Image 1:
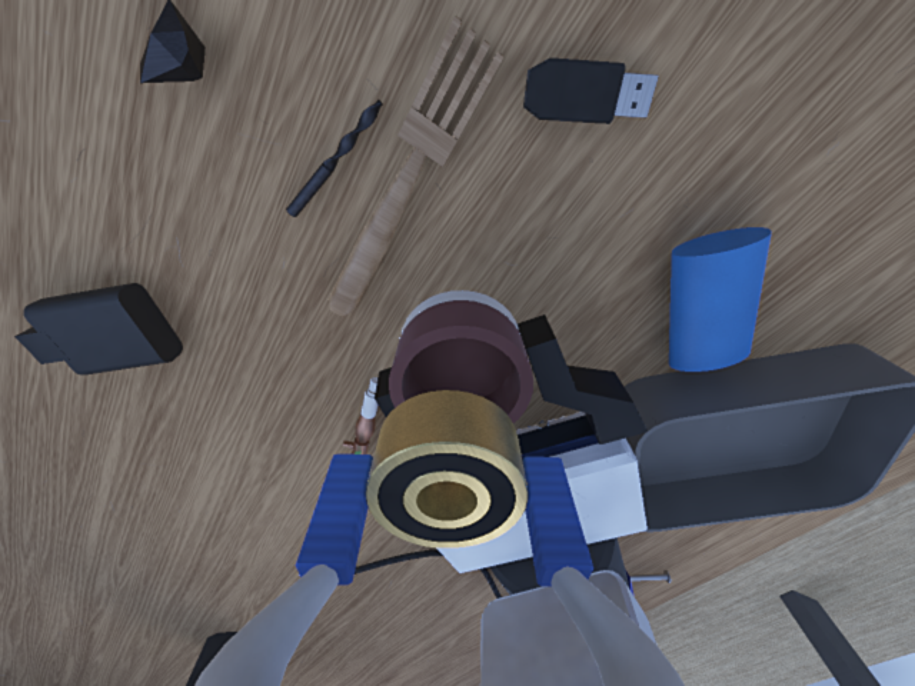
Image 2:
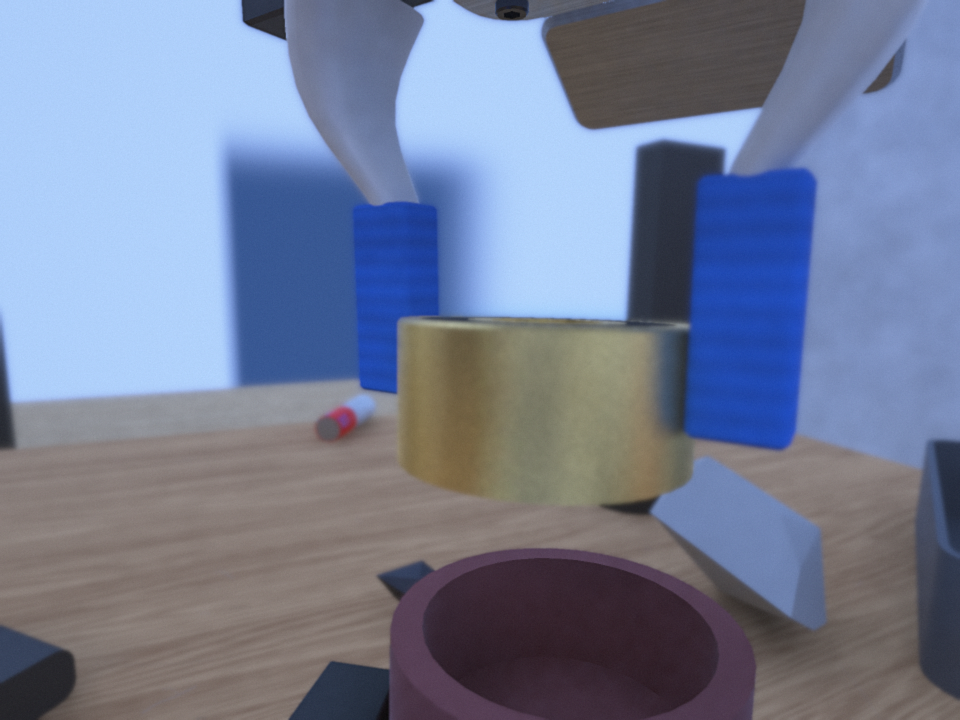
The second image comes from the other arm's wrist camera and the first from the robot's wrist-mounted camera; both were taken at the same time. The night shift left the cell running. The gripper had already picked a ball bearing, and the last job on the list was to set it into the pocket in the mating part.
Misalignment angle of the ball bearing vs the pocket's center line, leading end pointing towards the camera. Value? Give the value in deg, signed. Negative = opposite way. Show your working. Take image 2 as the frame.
If it were straight, the ball bearing would be seen about 75° from end-on
It's seen about 75° from end-on
Its back end leans 75 - 75 = 0°
So: 0
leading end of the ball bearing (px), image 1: (448, 445)
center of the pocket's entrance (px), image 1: (461, 389)
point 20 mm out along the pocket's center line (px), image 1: (461, 441)
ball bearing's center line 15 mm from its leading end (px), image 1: (446, 499)
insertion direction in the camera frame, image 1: [0.00, -0.50, 0.86]
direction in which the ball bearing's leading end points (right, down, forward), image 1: [0.00, -0.50, 0.86]
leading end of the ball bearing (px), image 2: (541, 455)
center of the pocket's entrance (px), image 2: (565, 620)
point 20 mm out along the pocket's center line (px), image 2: (572, 456)
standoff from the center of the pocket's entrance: 20.0 mm
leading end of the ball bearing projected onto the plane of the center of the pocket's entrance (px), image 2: (535, 618)
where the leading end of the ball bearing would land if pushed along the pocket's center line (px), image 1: (449, 393)
